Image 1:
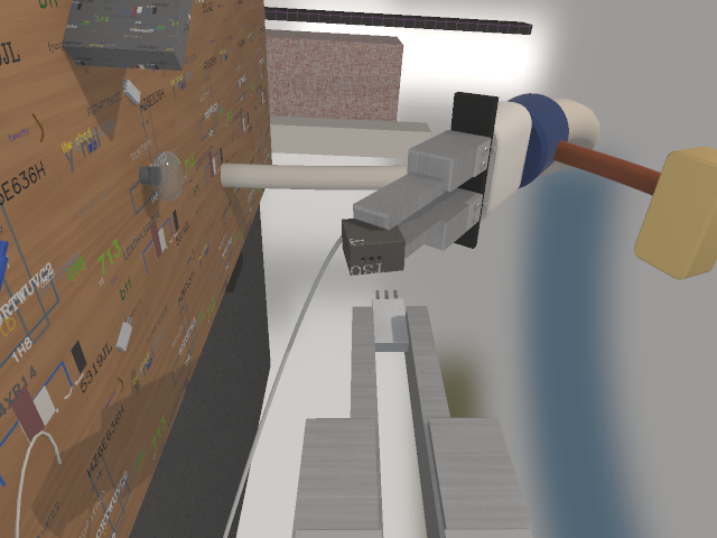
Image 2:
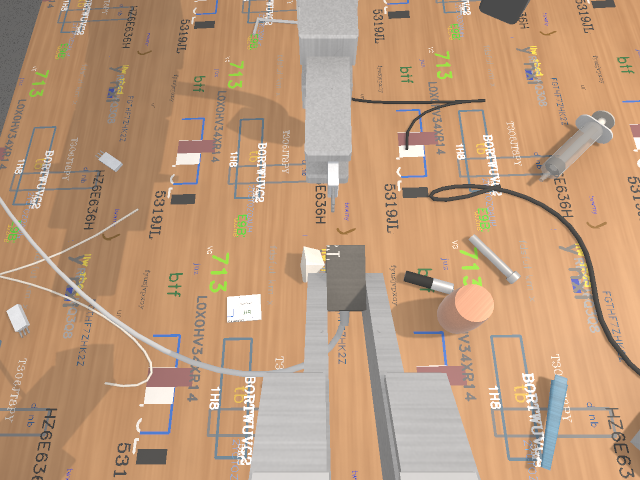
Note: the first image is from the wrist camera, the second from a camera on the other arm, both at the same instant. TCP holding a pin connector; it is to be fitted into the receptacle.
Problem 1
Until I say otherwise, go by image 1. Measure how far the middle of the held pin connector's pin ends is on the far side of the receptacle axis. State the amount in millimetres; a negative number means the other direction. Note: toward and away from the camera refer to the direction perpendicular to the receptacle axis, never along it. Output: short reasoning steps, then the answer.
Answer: Image 1: tip at (386, 291), receptacle at (371, 259)
Image 2: tip at (333, 208), receptacle at (343, 251)
Let g be the gap along the axis, d the offset away from image 1's camera, and s the offset to the right in image 1
s ≈ 1.0 mm
In image 1 it looks 14.0 mm out along the axis: 0.54 g + 0.84 d = 14.0
In image 2 it looks 18.0 mm out along the axis: 0.99 g + 0.06 d + 0.16 s = 18.0
Solving: g = 17.7 mm, d = 5.3 mm
Final answer: +5.3
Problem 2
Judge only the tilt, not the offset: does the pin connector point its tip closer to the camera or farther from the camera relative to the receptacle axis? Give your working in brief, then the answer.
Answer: Tip at (386, 291)
30 mm back along its center line: (390, 342)
If it were straight, that would be at (405, 341)
The difference has a component of 3.8 px closer to the camera
At about 2.18 px/mm, that's 3.8 / 2.18 = 1.7 mm
Its tail end leans asin(1.7 / 30) = 3° that way, so its tip points farther from the camera
Final answer: Farther
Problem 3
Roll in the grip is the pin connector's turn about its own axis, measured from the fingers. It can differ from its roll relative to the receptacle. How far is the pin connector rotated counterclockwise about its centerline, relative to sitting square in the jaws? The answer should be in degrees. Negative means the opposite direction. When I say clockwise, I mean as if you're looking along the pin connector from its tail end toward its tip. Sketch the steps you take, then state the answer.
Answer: Across its tip, its midline runs from (375, 291) to (396, 291)
Square in the fingers, that would run from (375, 291) to (396, 291)
So it's rolled about 0°
Final answer: 0
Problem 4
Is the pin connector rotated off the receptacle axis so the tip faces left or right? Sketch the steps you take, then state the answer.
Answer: Tip at (386, 291)
30 mm back along its center line: (390, 342)
If it were straight, that would be at (405, 341)
The difference has a component of 14.3 px left
At about 2.96 px/mm, that's 14.3 / 2.96 = 4.8 mm
Its tail end leans asin(4.8 / 30) = 9° that way, so its tip points right
Final answer: Right
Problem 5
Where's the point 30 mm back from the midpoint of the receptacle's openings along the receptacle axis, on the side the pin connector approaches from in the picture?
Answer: (387, 300)
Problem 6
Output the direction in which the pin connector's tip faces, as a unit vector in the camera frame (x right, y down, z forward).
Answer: [0.00, -0.53, 0.85]
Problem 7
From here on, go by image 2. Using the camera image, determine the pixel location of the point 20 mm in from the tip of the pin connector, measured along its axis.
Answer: (332, 166)
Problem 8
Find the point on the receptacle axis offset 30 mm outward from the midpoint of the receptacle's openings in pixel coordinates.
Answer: (343, 182)
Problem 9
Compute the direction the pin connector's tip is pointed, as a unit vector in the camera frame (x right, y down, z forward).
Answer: [0.00, 0.93, -0.36]
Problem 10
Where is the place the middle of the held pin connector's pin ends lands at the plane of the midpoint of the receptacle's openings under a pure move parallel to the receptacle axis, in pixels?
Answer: (333, 250)
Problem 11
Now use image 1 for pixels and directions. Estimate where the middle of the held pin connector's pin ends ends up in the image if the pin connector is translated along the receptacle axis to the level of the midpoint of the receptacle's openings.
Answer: (377, 267)
